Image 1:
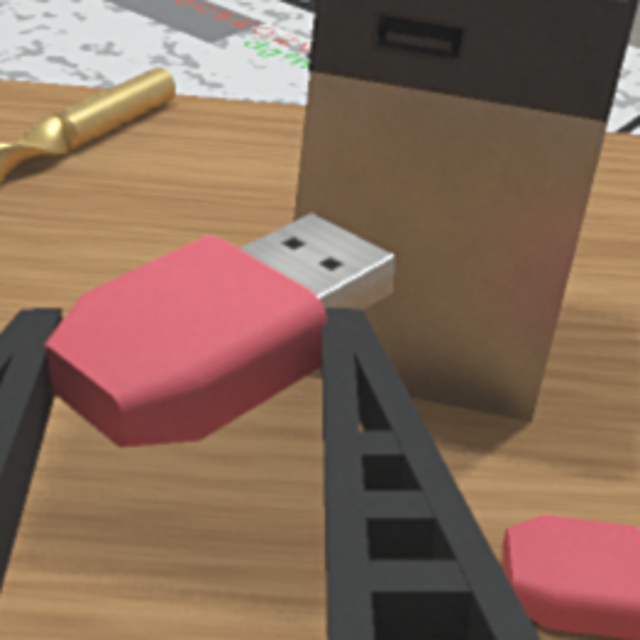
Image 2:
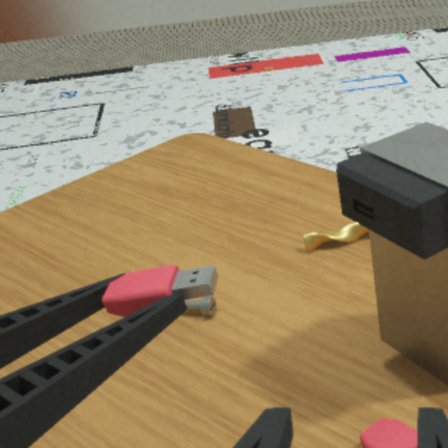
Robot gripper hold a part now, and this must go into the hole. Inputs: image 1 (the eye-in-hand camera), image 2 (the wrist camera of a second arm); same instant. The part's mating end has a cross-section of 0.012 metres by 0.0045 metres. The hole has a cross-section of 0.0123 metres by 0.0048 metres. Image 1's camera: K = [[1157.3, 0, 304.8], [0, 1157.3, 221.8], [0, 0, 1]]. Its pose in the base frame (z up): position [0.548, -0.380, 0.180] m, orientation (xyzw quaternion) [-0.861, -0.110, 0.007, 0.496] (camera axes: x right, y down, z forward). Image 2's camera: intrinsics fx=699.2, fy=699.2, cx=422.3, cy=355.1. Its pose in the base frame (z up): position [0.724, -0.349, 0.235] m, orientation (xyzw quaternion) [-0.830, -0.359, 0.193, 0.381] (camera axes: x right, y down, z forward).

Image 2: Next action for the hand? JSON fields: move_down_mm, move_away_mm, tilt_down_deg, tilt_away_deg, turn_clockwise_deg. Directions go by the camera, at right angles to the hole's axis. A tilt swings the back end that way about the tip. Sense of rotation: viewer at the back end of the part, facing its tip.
{"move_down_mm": -1.0, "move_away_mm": -0.5, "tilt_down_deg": 14, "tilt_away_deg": -32, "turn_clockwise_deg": 6}
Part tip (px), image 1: (352, 251)
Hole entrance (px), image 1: (418, 37)
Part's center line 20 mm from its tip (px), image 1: (201, 332)
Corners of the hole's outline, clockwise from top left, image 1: (379, 15), (463, 28), (458, 59), (375, 45)
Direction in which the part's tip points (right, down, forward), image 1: [0.72, -0.36, 0.59]
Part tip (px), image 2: (214, 279)
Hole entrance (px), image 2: (363, 209)
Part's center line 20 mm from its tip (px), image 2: (151, 290)
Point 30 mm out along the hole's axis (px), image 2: (293, 241)
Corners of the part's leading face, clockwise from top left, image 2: (214, 264), (218, 276), (214, 295), (209, 282)
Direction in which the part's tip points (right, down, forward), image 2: [0.98, -0.18, 0.02]
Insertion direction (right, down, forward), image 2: [0.74, -0.45, 0.49]
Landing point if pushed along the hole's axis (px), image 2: (364, 212)
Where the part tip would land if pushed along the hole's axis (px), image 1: (418, 44)

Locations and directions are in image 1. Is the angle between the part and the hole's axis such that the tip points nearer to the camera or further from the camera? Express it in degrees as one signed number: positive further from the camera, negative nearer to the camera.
-11

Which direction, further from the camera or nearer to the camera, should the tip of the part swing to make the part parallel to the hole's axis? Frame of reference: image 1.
Further

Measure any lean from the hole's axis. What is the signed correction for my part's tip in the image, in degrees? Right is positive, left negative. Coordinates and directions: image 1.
-33°

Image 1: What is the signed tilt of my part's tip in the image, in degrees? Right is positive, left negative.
33°

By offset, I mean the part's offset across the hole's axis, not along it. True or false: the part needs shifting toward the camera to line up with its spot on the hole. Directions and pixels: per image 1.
True

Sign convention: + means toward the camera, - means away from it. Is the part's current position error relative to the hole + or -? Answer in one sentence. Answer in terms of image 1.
The error is -.
